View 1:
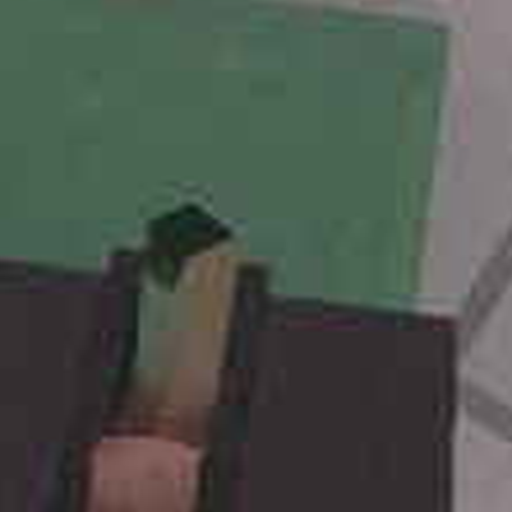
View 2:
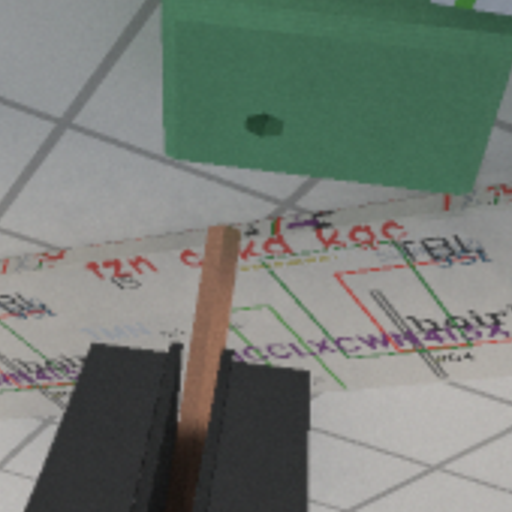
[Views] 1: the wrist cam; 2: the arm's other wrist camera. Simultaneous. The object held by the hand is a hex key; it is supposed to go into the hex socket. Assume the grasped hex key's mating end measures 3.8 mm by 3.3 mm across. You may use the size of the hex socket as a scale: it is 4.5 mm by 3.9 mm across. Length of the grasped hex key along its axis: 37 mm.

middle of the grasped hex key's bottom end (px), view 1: (224, 284)
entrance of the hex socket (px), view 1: (186, 251)
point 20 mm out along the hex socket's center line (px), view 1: (143, 365)
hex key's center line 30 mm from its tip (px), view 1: (158, 466)
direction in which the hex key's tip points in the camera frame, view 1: [0.08, -0.04, 1.00]
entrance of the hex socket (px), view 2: (264, 125)
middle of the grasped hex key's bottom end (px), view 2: (225, 231)
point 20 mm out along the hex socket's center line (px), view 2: (240, 299)
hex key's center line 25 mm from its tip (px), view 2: (189, 478)
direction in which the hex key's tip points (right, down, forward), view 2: [0.13, -0.84, 0.53]
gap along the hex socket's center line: 11.9 mm
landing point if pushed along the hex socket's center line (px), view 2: (240, 132)
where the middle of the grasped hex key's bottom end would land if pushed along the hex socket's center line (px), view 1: (244, 222)
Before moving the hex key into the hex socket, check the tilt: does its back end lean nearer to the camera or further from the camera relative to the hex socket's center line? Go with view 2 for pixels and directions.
further
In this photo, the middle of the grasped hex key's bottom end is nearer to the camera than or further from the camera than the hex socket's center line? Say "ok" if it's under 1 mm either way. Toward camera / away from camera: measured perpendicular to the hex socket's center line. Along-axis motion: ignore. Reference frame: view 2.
further
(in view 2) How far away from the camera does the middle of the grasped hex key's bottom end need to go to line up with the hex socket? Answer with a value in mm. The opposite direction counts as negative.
-1.8
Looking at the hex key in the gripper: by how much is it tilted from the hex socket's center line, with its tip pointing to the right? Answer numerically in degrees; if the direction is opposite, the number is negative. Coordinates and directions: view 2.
-0.3
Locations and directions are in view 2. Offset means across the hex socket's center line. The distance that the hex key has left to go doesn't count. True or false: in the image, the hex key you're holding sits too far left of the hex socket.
True
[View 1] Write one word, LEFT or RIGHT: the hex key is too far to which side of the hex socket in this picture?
RIGHT
